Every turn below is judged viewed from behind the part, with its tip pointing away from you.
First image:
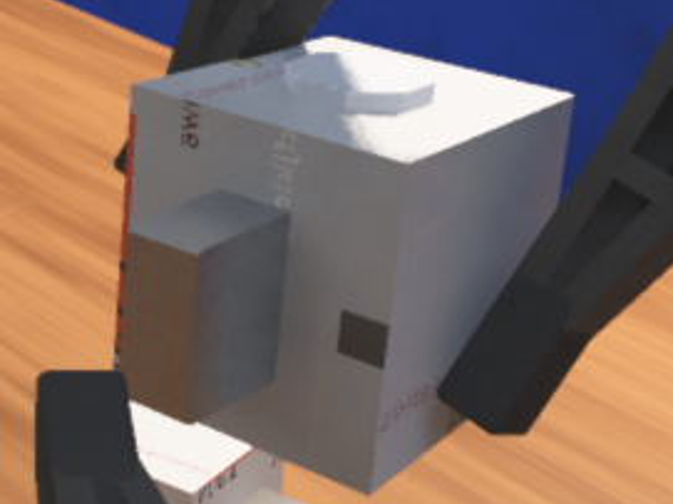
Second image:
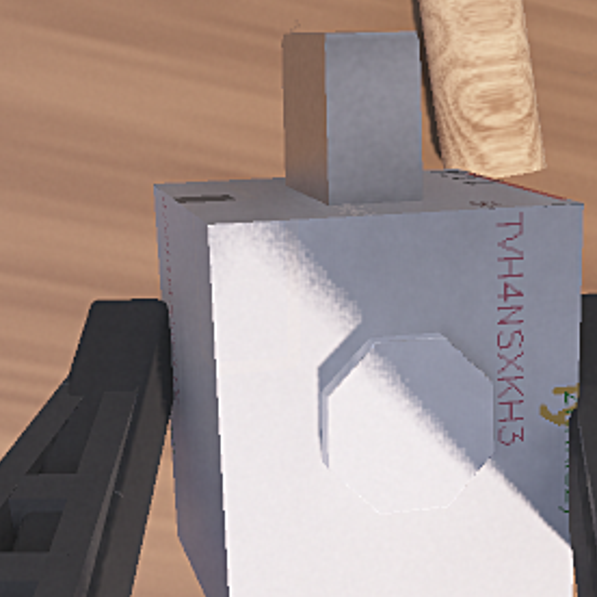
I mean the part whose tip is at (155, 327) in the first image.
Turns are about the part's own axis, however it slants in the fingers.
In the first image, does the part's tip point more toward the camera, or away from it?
toward
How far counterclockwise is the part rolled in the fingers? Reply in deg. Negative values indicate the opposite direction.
-17
